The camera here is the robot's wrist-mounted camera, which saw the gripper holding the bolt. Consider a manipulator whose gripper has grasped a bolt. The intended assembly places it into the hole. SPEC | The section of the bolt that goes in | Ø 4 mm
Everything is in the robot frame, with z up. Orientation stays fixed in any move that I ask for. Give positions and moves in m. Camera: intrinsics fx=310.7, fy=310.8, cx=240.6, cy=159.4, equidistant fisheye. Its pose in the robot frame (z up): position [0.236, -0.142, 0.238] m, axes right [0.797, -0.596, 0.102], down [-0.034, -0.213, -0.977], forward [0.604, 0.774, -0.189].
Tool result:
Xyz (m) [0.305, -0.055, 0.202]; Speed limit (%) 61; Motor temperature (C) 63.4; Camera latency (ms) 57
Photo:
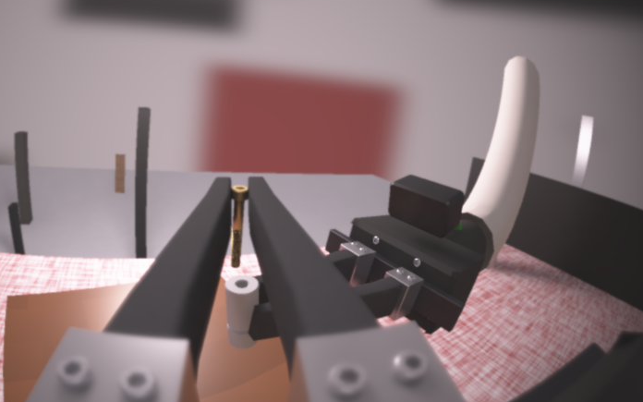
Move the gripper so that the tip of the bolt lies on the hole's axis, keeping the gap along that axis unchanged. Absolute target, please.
[0.307, -0.056, 0.202]
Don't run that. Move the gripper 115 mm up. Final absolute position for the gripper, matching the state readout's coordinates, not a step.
[0.305, -0.055, 0.317]
